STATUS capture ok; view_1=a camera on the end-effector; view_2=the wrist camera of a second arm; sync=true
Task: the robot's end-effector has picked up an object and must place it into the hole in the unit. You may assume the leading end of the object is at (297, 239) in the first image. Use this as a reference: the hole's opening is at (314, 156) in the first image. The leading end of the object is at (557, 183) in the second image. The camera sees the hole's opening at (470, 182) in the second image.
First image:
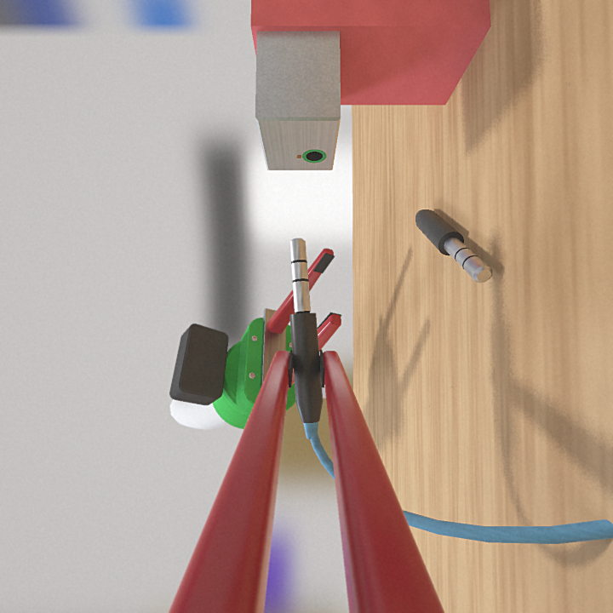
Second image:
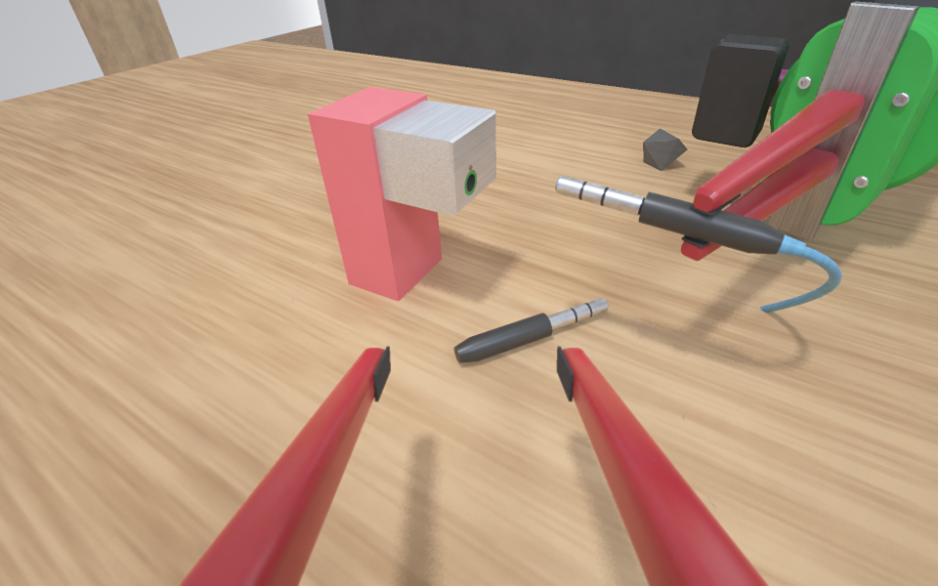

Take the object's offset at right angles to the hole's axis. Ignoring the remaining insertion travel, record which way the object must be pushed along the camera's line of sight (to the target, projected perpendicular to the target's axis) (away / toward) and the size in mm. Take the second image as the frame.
Away, 4 mm
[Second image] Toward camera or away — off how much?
4 mm toward the camera.
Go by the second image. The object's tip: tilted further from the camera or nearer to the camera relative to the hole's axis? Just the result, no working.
Nearer
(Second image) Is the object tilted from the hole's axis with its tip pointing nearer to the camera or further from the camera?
Nearer
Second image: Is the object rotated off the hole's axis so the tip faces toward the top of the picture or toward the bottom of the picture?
Up
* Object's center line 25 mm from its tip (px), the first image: (302, 301)
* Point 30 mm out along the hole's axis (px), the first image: (314, 227)
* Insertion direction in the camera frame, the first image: [0.00, -0.99, 0.11]
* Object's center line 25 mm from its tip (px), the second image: (628, 203)
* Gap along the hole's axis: 35 mm
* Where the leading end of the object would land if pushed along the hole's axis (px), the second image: (469, 166)
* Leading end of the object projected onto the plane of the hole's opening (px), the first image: (297, 156)
